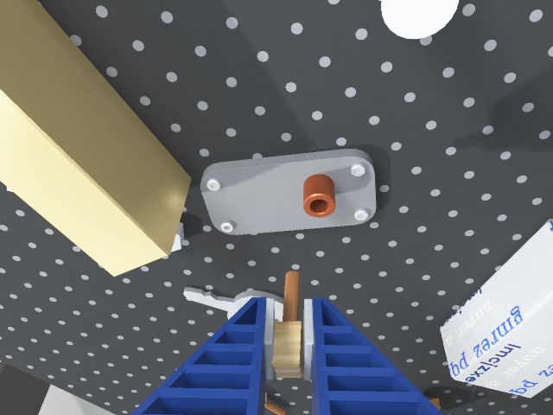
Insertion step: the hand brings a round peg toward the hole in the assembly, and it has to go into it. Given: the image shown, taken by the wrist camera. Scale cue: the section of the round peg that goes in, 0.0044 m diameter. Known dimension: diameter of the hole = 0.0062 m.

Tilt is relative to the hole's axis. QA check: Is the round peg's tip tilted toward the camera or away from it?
The tip is tilted 4° toward the camera.
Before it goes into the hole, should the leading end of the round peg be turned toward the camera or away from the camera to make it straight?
away
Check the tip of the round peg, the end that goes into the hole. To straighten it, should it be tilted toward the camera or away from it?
Away from it
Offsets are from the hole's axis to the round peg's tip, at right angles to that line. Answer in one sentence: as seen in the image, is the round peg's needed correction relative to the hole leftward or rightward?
Its needed correction is rightward.
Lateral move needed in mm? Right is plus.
8.0 mm
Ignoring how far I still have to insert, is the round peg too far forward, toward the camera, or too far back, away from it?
It's too far back.
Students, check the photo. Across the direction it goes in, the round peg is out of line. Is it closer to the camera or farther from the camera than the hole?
Farther
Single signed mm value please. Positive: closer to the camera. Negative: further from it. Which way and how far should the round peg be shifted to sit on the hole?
1.6
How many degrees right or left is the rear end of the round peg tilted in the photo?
2° left.
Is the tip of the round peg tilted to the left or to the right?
The tip is tilted to the right.
